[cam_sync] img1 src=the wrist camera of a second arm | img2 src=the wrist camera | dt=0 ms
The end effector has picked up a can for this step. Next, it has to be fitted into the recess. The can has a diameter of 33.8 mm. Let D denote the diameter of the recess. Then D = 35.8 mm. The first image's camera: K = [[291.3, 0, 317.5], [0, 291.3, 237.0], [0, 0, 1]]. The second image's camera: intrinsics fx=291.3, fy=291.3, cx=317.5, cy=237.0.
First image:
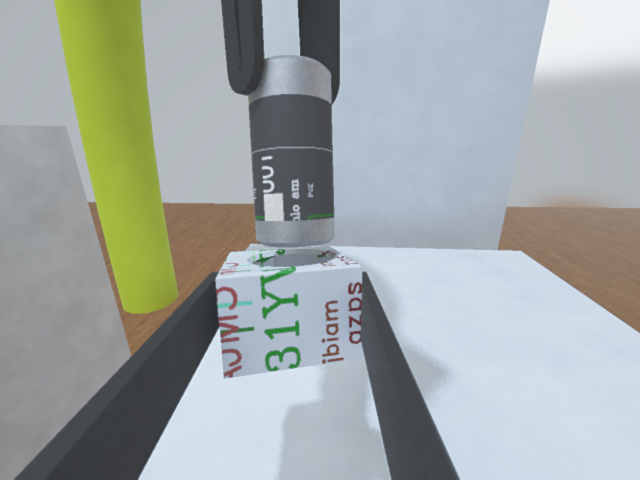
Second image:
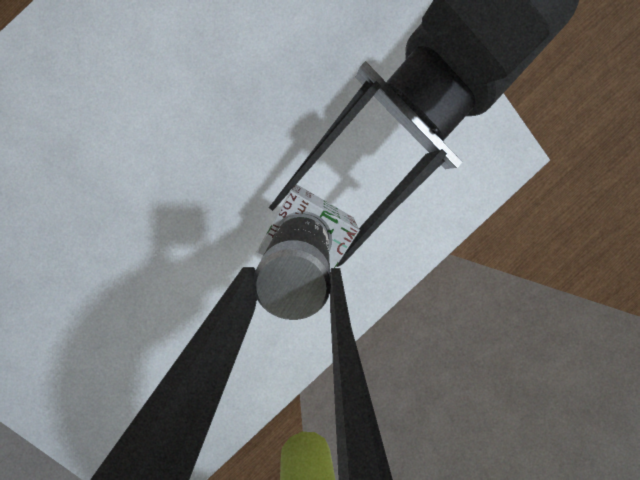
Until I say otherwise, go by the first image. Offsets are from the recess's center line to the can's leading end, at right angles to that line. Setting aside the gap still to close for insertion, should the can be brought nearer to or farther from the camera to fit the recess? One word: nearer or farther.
farther
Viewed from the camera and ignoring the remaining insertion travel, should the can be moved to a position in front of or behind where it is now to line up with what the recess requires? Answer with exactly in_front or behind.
behind
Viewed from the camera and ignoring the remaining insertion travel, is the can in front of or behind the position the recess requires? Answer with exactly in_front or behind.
in_front
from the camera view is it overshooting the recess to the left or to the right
to the right
